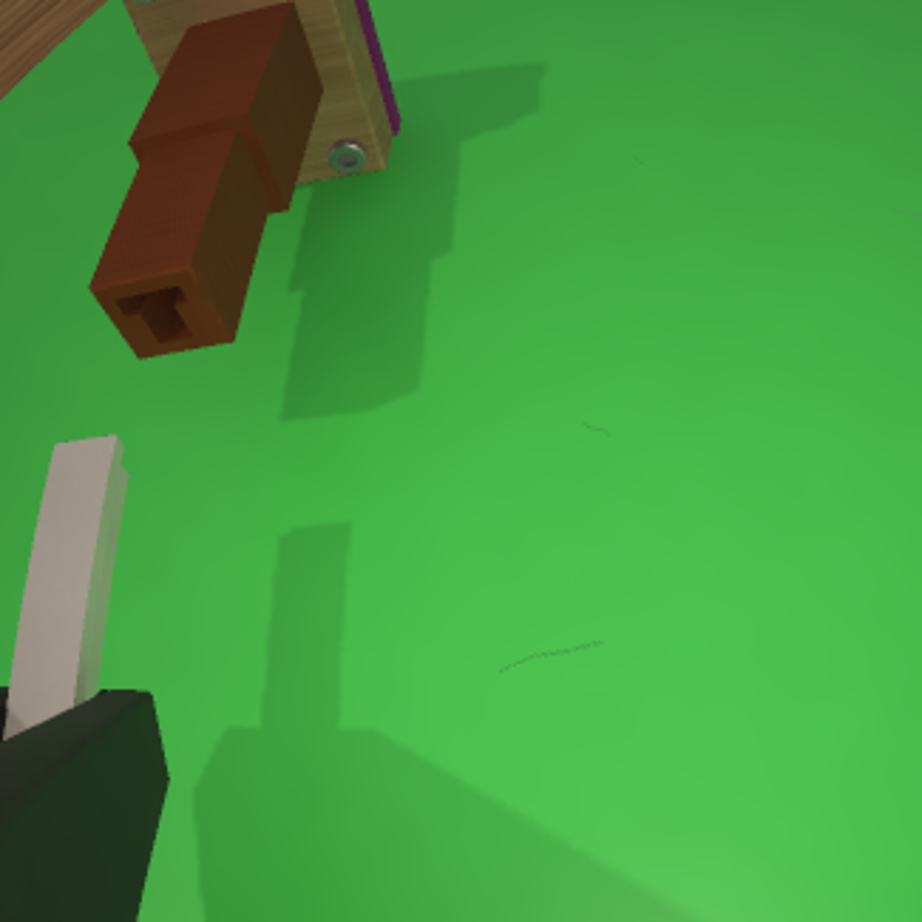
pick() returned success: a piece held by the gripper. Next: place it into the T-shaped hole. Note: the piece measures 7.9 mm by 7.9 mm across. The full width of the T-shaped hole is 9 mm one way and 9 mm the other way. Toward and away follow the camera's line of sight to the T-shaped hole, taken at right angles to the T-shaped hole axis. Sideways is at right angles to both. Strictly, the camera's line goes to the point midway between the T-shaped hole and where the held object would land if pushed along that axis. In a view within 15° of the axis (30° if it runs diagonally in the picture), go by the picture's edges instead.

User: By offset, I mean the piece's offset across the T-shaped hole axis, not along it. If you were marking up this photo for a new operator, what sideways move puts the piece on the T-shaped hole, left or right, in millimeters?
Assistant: Right, 2.4 mm

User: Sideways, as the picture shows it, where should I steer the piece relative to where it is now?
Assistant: Further right

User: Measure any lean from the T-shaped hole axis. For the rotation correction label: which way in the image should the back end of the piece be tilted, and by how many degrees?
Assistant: Left, 3°

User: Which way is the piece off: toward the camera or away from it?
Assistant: Away from the camera, 2.5 mm.

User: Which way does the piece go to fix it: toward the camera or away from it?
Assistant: Toward the camera, 2.5 mm.

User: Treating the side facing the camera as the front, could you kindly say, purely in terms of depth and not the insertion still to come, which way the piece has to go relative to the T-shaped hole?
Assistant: Toward the front
